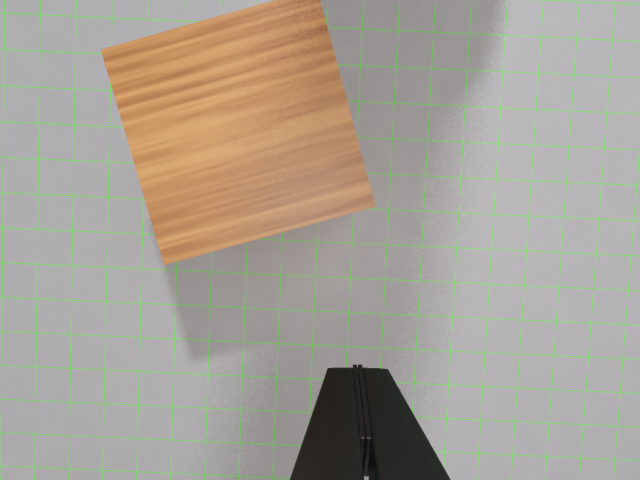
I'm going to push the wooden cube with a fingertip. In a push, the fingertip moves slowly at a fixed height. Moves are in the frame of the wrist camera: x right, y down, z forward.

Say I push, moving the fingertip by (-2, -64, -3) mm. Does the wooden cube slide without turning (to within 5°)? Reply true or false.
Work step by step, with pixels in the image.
The push goes from (356, 381) to (348, 135).
In the image, it goes mostly up.
The center of mass is at (256, 148). Projected to the push's height, it's at (247, 138).
The push's line passes right of the center of mass.
Pushing up, right of the center of mass, turns it counterclockwise.
Answer: false

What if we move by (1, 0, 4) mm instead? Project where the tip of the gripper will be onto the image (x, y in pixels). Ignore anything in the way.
(358, 376)

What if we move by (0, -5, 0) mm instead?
(356, 363)

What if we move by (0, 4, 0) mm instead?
(356, 397)

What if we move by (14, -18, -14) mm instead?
(424, 324)

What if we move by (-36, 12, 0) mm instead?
(219, 428)
